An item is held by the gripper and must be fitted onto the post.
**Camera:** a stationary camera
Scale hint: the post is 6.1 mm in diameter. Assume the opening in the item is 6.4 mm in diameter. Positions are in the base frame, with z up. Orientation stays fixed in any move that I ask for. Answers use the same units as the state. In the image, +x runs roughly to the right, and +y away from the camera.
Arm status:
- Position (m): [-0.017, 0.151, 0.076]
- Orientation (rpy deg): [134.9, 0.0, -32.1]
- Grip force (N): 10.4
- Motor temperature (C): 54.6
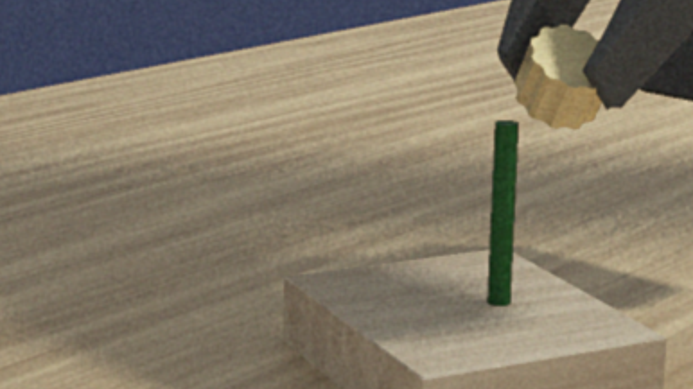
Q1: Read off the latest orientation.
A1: [134.9, 0.0, -32.1]
